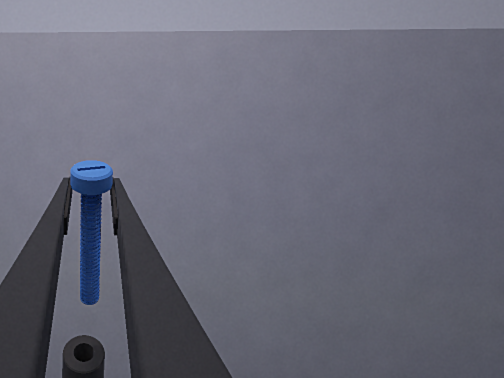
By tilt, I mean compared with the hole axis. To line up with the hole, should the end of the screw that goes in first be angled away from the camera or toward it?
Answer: toward

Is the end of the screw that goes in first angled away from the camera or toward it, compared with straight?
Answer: away

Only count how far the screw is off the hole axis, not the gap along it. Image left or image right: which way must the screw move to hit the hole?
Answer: Image left

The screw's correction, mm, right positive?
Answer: -1.5 mm

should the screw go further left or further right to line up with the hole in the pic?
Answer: further left
